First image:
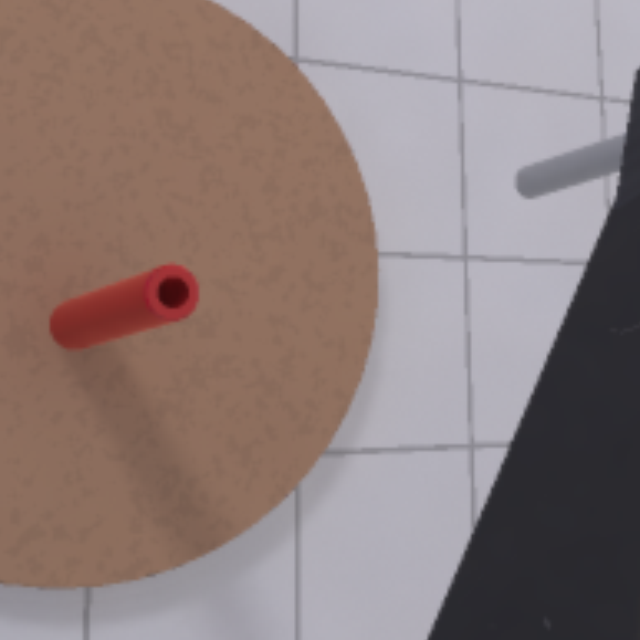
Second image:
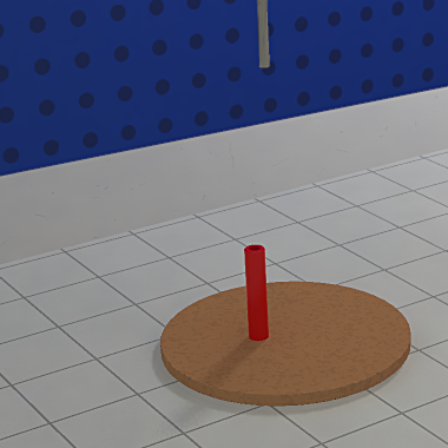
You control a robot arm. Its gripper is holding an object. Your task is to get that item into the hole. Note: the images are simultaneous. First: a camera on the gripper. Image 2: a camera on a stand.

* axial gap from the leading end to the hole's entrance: 68.7 mm
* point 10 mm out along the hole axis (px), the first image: [205, 282]
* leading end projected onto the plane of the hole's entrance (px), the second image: [272, 254]
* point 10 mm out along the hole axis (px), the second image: [253, 222]
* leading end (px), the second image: [264, 66]
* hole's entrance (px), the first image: [173, 292]
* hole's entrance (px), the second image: [254, 248]
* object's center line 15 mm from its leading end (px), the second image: [262, 22]
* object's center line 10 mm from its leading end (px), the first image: [585, 164]
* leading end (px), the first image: [526, 183]
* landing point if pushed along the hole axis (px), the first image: [235, 276]
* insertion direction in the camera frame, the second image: [0.01, 0.91, 0.42]

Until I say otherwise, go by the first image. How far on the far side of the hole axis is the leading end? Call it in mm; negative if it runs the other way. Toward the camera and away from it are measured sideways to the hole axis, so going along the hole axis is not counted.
8.9

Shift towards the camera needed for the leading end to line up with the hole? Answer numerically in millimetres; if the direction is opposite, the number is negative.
8.9

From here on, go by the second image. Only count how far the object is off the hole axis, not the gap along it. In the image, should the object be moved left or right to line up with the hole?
Left

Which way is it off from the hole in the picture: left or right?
Right
